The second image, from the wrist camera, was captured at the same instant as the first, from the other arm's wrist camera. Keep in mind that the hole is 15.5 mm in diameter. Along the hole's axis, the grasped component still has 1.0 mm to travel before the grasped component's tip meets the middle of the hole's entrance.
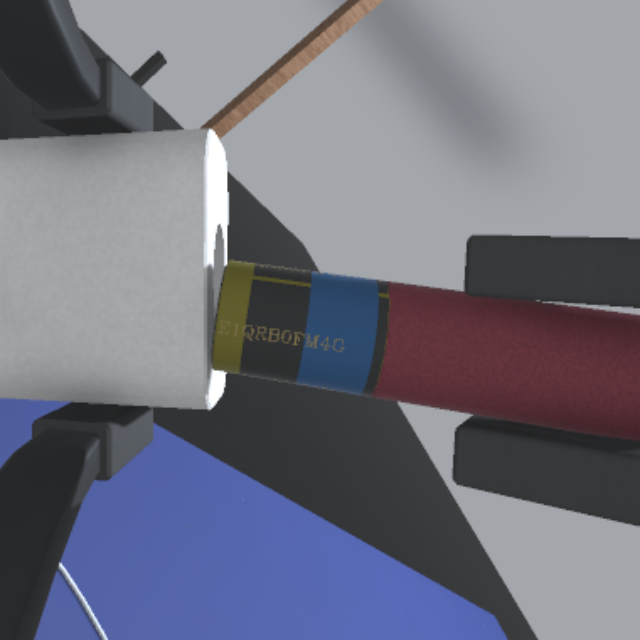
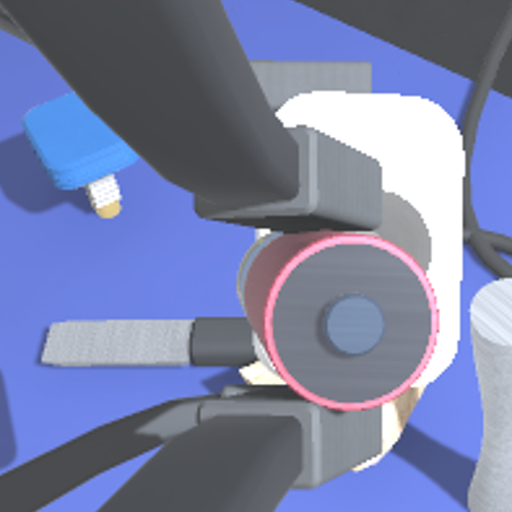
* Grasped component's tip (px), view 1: (219, 314)
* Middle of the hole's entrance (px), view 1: (219, 277)
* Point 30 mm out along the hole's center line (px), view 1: (449, 278)
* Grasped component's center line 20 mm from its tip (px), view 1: (382, 339)
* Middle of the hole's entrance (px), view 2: (372, 249)
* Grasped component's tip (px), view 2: (293, 284)
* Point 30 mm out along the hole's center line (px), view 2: (411, 216)
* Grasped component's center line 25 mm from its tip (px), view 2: (316, 299)
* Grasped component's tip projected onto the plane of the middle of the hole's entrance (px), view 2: (293, 284)
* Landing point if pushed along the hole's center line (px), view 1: (211, 314)
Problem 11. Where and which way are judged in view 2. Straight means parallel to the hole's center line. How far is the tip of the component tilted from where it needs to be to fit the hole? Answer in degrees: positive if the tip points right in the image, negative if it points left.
-2°
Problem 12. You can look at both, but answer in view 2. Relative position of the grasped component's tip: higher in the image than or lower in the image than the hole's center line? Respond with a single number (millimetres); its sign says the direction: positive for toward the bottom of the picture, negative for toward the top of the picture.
4.6
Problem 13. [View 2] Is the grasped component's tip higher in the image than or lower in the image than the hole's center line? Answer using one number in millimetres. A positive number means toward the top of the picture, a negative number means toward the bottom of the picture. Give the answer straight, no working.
-4.6
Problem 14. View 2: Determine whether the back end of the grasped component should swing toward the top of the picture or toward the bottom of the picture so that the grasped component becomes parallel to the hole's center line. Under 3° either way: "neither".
Up
